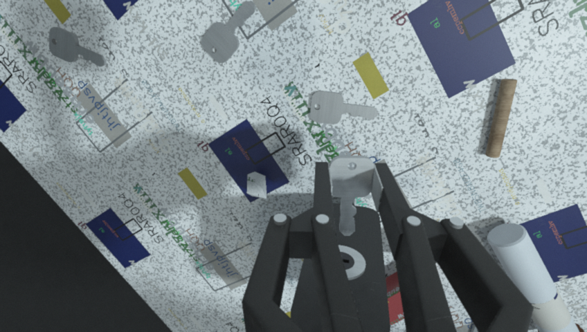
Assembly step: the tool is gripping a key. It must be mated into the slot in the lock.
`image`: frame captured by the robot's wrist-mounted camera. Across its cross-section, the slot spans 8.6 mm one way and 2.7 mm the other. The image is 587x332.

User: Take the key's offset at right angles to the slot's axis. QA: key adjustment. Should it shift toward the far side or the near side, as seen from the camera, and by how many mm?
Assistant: Near side, 6.5 mm
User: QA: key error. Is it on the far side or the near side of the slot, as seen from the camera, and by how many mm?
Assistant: Far side, 6.5 mm
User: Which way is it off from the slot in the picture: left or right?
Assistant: Right
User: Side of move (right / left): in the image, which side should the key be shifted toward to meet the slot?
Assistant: Left
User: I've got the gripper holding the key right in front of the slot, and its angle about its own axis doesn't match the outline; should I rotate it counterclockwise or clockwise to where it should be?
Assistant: Rotate it 10° clockwise.
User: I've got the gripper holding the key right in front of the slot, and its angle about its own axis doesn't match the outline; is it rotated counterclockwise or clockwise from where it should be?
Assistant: It's rotated 10° counterclockwise from where it should be.
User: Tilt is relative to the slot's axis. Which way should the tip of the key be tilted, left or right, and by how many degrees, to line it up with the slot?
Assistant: Left, 2 degrees
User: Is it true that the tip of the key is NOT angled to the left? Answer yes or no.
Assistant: yes
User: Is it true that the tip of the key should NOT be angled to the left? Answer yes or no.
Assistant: no
